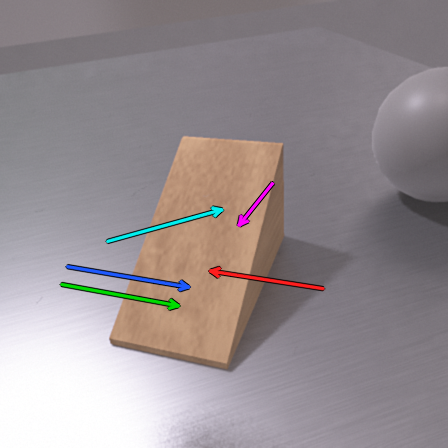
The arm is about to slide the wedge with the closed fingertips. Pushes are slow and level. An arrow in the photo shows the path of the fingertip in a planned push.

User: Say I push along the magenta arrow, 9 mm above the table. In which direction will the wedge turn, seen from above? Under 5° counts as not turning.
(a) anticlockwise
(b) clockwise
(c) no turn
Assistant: c
